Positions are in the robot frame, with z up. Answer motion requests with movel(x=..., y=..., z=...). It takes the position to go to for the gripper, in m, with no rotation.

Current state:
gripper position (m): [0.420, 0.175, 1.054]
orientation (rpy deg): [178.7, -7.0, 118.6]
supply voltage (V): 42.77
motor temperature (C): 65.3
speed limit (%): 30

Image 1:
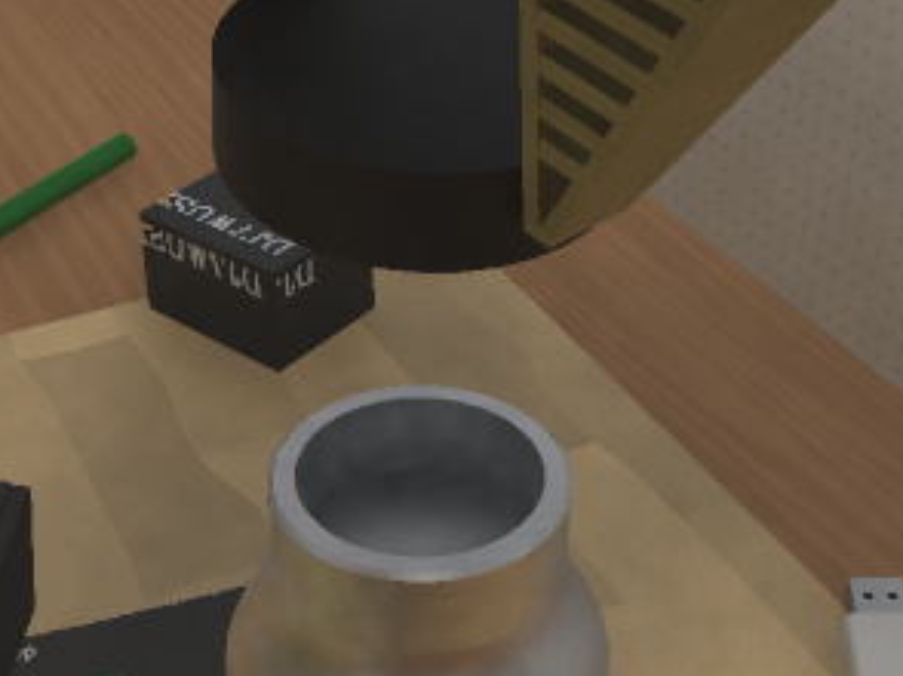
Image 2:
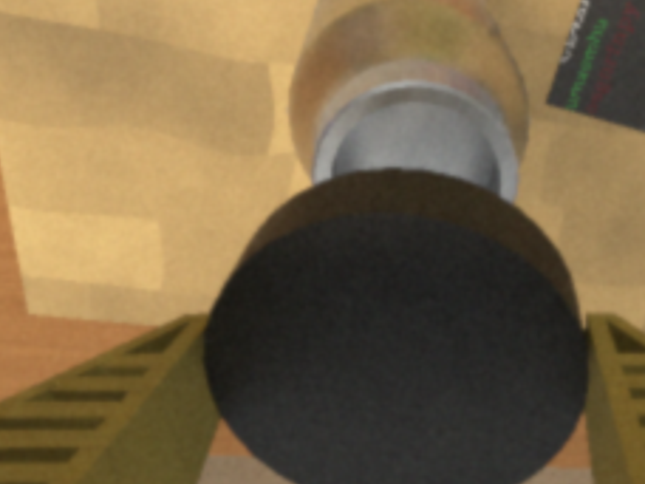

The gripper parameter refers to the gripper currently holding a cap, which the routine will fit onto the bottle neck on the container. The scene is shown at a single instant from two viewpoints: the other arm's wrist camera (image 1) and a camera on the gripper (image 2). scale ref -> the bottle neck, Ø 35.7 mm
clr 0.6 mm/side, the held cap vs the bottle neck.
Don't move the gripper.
movel(x=0.420, y=0.175, z=1.054)
